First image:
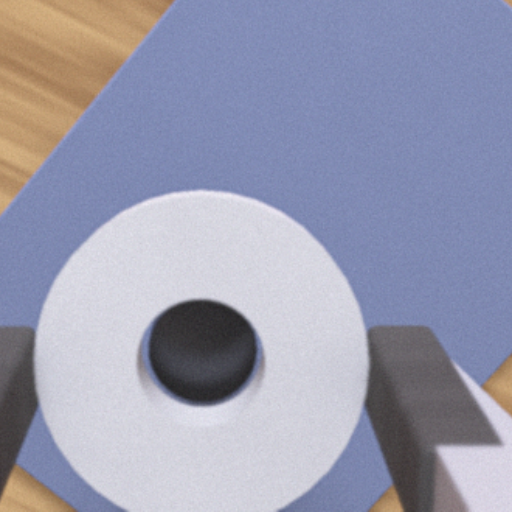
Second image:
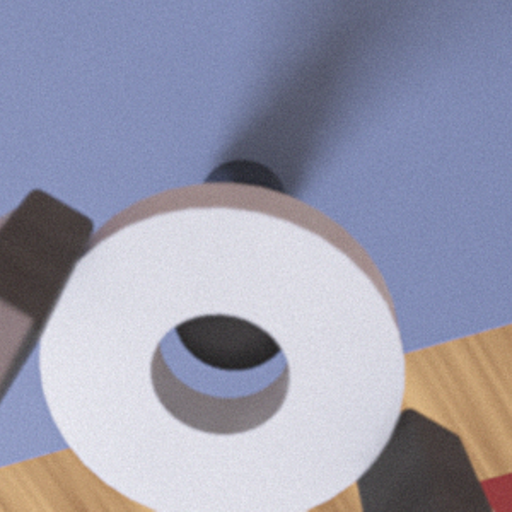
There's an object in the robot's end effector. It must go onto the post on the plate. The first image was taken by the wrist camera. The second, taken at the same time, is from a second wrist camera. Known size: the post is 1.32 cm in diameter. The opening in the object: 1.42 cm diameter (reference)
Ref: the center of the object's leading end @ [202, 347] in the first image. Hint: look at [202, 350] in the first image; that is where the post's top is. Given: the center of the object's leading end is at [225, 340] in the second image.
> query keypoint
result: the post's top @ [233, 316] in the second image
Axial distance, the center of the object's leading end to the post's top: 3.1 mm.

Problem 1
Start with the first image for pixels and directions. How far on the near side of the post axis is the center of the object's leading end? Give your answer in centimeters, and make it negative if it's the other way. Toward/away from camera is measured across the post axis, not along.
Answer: +0.2
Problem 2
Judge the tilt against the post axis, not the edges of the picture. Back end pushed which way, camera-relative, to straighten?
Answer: Away from the camera.
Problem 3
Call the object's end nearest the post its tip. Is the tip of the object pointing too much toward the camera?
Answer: No
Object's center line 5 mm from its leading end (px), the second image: [221, 367]
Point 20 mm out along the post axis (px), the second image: [225, 416]
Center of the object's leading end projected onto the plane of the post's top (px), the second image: [226, 327]
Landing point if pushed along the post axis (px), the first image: [202, 337]
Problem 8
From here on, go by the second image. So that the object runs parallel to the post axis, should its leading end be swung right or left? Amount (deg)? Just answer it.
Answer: Left, 2°
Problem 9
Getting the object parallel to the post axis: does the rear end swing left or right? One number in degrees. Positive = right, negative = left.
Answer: +2
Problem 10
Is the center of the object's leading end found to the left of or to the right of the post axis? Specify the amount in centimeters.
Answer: Left, 0.1 cm
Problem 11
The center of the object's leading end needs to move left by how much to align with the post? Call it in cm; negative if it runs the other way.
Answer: -0.1
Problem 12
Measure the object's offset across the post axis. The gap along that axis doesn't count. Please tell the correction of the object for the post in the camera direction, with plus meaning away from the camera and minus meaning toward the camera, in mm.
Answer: -1 mm
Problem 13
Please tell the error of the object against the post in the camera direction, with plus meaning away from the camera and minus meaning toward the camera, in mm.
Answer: +1 mm
